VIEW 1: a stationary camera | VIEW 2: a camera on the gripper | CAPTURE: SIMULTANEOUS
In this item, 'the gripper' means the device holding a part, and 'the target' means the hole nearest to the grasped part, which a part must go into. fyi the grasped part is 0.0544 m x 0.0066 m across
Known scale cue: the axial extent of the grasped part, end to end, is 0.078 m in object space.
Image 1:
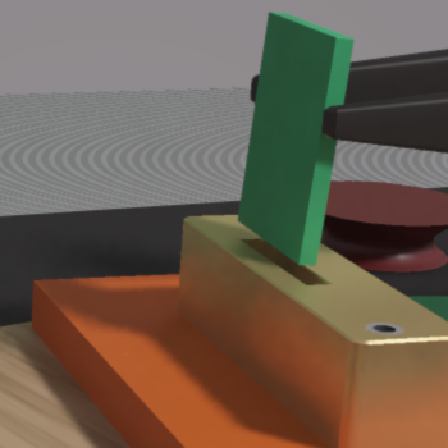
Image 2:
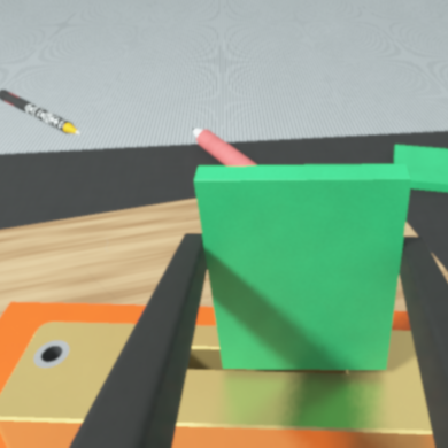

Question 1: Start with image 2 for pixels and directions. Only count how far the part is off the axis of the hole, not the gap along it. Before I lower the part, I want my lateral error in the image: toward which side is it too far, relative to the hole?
The right.

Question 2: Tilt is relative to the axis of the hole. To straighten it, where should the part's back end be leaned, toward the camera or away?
It should be leaned away from the camera.

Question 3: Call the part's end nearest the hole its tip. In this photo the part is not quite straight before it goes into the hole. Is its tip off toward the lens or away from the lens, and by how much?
Away from the lens, 3°

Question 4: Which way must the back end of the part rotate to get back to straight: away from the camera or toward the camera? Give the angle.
Away from the camera, 3°

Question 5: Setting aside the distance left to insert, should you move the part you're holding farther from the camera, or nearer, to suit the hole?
Farther

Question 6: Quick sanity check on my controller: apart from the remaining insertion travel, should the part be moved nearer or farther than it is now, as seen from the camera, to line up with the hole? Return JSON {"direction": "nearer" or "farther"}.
{"direction": "farther"}

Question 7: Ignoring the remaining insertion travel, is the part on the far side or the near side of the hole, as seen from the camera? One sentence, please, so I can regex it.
It is on the near side.
